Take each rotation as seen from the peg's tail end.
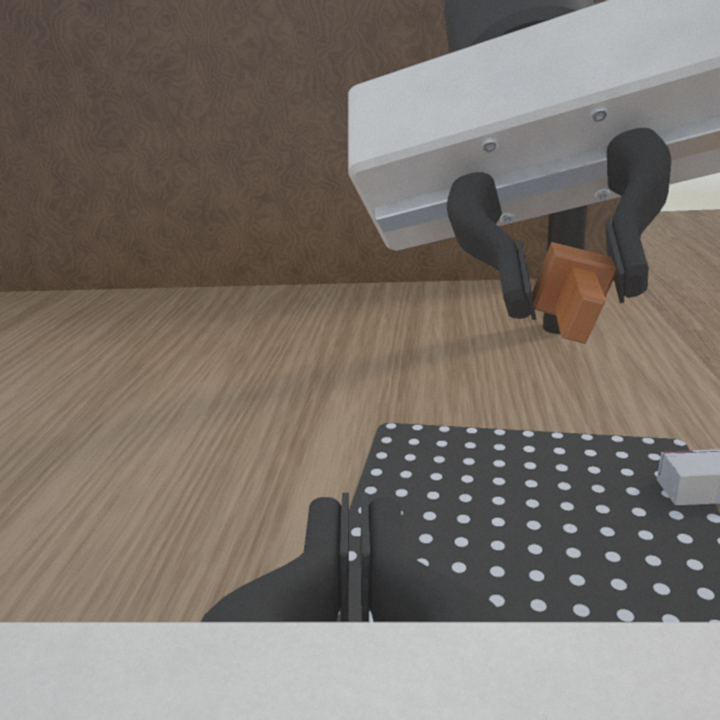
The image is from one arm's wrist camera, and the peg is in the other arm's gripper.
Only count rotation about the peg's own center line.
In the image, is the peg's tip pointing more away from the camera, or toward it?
toward

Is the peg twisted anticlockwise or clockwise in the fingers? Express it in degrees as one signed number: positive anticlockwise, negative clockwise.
29.2

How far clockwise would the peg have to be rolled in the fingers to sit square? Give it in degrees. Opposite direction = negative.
29.2
